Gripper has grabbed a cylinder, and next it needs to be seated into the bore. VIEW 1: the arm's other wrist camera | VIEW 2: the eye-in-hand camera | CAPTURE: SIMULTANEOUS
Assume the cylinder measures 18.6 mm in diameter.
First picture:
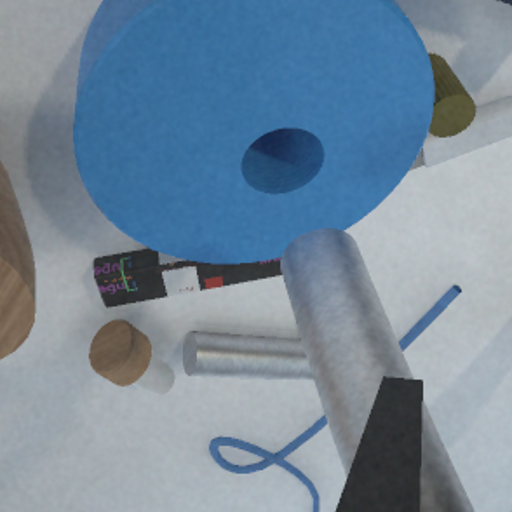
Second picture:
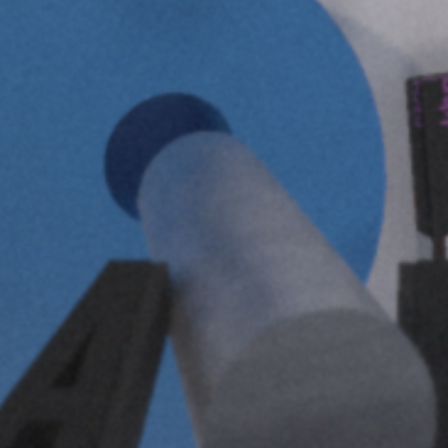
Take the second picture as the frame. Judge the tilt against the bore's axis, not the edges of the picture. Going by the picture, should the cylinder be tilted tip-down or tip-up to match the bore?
tip-down
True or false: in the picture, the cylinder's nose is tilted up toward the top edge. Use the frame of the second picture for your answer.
True
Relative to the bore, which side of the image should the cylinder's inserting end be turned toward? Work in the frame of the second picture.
Left
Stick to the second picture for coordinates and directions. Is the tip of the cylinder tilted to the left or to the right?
The tip is tilted to the right.
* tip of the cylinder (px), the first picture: [319, 258]
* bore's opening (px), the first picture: [283, 162]
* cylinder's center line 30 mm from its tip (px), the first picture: [356, 361]
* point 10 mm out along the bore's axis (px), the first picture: [291, 187]
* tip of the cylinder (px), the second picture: [204, 195]
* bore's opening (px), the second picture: [171, 159]
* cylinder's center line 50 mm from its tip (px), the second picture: [261, 308]
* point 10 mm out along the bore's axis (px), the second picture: [181, 168]
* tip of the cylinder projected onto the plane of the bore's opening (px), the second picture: [162, 156]
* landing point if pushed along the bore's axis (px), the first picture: [285, 157]
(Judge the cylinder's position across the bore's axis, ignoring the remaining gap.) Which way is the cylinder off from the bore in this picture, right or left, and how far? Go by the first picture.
Right, 1.0 mm
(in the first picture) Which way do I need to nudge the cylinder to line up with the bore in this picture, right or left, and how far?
Left, 1.0 mm
